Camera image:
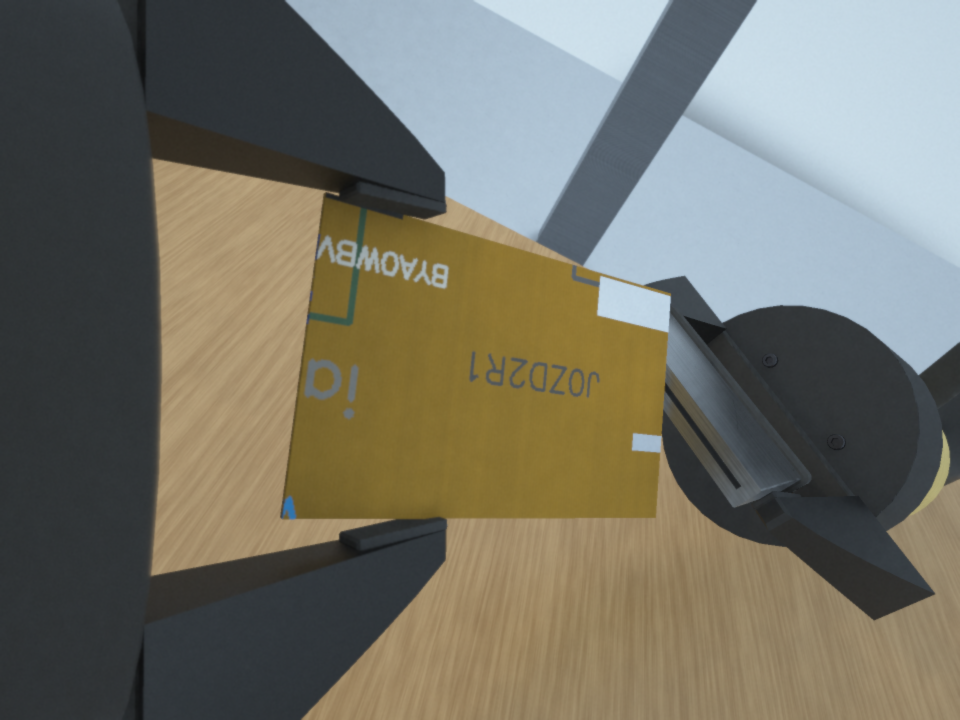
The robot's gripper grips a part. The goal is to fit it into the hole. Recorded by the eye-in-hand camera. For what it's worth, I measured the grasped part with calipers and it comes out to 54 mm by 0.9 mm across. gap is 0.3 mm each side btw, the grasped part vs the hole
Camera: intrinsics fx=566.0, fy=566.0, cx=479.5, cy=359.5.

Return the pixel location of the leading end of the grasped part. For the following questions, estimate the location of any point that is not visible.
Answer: (662, 403)
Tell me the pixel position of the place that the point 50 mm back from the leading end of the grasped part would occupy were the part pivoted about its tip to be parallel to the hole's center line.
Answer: (540, 397)
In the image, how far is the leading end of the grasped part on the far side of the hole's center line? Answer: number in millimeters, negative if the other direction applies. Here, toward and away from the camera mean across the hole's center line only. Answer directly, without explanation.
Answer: +0.1
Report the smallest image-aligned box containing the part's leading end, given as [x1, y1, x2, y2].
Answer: [653, 299, 671, 511]
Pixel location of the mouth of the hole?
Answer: (667, 389)
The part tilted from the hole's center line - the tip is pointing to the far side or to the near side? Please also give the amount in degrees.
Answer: near side, 17 degrees
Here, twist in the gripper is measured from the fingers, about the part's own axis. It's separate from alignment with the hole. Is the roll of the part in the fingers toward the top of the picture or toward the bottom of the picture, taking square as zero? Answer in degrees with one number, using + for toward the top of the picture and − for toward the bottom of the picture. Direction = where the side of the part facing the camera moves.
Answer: +2
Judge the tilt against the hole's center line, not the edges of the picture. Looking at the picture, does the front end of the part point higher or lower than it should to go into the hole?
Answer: lower
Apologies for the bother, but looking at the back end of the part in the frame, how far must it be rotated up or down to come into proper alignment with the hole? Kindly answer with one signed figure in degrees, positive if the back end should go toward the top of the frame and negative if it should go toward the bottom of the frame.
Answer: -3°
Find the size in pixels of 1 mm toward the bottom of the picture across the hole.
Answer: 4.1
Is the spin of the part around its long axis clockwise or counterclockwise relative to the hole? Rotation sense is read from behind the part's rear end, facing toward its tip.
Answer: clockwise
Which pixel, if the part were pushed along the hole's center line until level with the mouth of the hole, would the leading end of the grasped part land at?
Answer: (666, 403)
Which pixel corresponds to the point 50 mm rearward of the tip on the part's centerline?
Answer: (488, 377)
